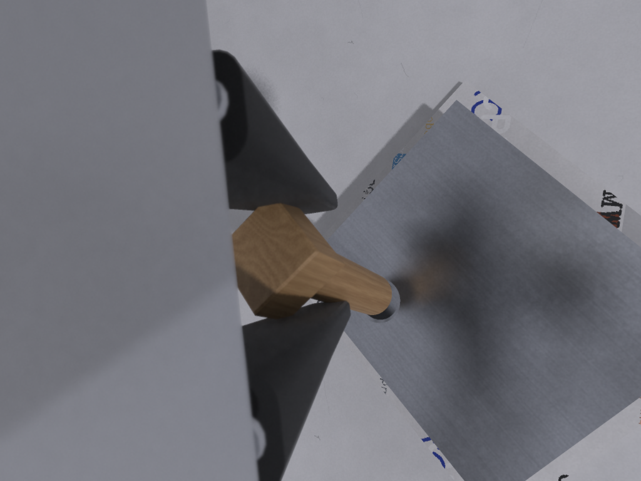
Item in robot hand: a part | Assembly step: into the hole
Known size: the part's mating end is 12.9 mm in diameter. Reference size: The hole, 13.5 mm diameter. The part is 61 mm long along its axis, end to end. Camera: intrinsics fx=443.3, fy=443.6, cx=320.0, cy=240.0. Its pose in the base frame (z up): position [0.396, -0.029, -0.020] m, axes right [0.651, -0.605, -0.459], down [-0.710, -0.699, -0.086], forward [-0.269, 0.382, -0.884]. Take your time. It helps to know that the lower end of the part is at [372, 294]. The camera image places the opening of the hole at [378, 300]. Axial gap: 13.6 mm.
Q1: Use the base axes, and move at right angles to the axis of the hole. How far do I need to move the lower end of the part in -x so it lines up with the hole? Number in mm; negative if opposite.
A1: 3.7
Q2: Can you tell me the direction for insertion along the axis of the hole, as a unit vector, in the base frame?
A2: [0.00, 0.00, -1.00]
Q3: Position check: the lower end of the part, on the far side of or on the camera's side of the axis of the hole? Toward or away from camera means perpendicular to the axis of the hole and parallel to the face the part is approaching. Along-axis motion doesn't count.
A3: camera's side
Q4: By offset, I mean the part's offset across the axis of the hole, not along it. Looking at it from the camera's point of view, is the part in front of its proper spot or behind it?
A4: front
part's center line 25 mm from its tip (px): [338, 281]
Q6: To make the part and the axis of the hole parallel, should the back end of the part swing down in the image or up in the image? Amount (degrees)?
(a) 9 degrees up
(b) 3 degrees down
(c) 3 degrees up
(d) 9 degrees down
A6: d
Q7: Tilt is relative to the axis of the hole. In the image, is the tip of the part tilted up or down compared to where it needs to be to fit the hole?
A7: down
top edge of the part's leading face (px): [371, 274]
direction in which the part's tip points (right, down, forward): [0.46, 0.25, 0.85]
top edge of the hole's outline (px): [376, 280]
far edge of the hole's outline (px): [360, 301]
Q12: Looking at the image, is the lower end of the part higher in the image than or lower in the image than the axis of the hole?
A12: higher
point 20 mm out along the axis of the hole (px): [356, 302]
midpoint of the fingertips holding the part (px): [324, 256]
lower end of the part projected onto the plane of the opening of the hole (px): [386, 293]
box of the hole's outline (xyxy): [360, 280, 397, 319]
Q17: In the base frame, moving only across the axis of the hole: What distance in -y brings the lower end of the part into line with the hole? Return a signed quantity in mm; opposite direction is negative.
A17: -0.3
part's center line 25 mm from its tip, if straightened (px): [339, 296]
